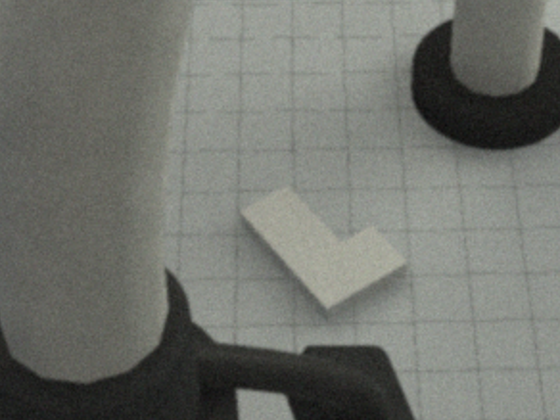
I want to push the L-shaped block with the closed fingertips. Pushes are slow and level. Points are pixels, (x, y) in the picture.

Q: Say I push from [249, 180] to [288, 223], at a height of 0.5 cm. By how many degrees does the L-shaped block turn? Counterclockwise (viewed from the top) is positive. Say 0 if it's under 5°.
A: 0
